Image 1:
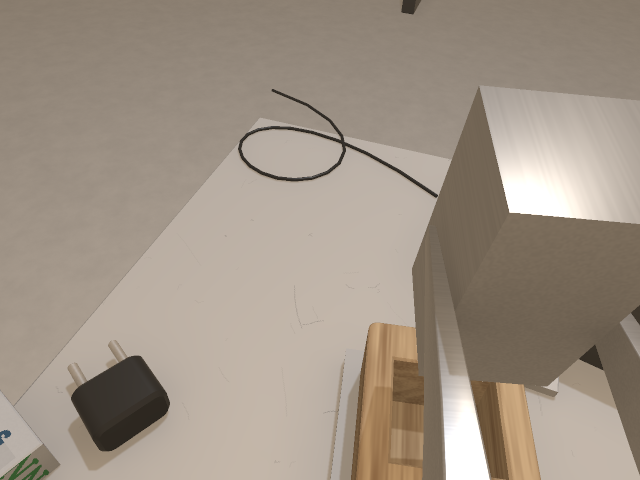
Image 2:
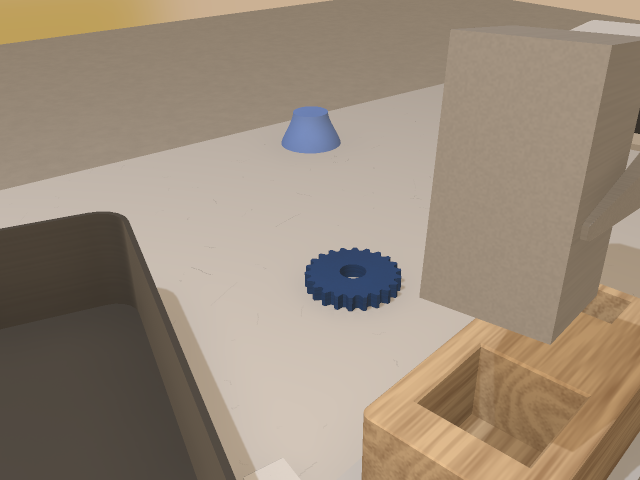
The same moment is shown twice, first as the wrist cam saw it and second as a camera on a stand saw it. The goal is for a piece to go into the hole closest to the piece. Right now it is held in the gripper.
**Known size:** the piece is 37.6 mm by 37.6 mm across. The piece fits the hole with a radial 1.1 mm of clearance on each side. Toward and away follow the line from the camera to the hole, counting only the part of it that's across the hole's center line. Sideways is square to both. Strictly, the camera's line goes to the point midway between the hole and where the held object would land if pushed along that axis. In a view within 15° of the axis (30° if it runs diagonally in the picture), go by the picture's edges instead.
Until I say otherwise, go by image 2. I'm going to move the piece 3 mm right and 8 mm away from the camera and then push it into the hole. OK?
No. Tilt the piece's top 8° towards the camera, pivoting on its tip. Twist it 5° clockwise, as seen from its top. Then make that move, and slide it straight in.
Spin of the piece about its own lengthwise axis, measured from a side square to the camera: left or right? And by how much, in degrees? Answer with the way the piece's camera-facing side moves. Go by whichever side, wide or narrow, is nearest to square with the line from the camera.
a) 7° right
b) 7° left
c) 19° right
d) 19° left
d
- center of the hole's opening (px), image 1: (446, 413)
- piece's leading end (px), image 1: (474, 323)
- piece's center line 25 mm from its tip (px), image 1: (502, 279)
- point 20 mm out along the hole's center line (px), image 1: (459, 386)
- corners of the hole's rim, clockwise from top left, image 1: (394, 358), (495, 372), (509, 479), (390, 460)
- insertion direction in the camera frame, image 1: [-0.05, 0.72, 0.69]
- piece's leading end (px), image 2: (509, 296)
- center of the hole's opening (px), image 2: (502, 398)
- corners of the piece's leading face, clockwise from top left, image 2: (419, 297), (478, 258), (596, 295), (550, 345)
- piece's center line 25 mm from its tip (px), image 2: (523, 214)
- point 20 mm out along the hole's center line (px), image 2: (510, 349)
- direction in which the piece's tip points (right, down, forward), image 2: [-0.05, 0.93, 0.37]
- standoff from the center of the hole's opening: 44 mm
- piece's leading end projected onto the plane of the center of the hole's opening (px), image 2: (491, 412)
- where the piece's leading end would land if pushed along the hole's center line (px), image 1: (444, 392)
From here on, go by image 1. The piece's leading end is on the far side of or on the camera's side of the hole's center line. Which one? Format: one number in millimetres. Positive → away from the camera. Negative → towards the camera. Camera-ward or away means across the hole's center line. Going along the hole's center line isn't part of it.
7
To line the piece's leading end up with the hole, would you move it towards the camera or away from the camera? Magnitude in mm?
7 mm towards
